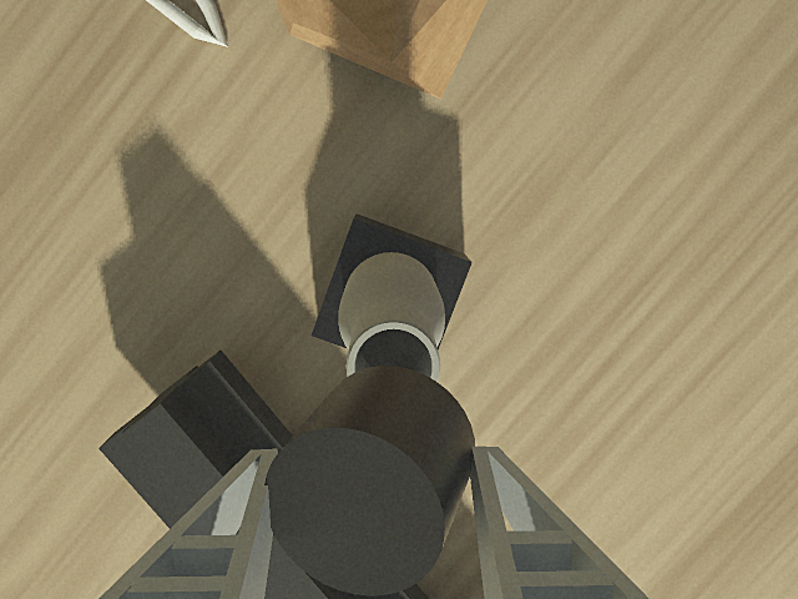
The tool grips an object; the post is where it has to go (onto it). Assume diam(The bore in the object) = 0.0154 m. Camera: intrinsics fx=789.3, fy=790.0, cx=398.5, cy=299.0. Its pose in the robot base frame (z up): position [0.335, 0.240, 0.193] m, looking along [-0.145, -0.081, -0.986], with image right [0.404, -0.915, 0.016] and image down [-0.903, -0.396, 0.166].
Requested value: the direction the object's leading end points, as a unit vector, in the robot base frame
[0.26, -0.21, -0.94]
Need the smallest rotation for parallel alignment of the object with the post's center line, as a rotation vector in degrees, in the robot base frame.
[12, 15, 0]
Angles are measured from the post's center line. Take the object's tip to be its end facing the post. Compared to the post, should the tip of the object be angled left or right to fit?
Left.
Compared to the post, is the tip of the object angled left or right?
Right.
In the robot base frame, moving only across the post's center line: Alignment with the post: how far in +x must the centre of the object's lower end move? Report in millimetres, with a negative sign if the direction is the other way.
2
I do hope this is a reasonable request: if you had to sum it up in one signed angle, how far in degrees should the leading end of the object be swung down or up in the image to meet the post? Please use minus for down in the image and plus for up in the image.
-9°
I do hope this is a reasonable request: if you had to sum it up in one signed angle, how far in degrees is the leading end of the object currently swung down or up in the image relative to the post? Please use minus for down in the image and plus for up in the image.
+9°
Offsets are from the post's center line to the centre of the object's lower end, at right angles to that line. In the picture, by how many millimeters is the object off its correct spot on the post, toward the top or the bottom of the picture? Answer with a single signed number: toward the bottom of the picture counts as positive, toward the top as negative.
+2 mm
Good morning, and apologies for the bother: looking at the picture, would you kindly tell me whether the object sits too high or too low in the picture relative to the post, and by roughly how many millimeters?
Too low, by 2 mm
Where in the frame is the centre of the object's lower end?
(396, 439)
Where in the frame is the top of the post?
(393, 367)
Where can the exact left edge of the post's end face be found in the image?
(346, 367)
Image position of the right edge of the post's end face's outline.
(440, 367)
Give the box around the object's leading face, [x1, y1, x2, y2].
[321, 364, 475, 510]
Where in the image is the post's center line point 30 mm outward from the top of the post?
(395, 434)
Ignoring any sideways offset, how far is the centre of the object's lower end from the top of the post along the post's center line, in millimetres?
Unclear when looking along the axis: about 18 to 31 mm. A look from the side would settle it.
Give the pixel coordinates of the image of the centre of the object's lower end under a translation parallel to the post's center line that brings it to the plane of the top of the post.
(394, 381)
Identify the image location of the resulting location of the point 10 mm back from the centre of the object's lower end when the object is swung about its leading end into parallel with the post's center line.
(397, 472)
